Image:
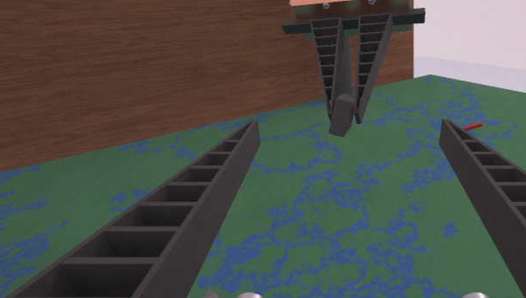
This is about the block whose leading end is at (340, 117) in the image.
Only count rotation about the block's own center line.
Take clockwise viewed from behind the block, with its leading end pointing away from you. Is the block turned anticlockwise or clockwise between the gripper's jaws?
anticlockwise

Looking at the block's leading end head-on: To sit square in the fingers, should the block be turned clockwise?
no

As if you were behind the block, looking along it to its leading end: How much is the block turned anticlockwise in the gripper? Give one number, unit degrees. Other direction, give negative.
16.2
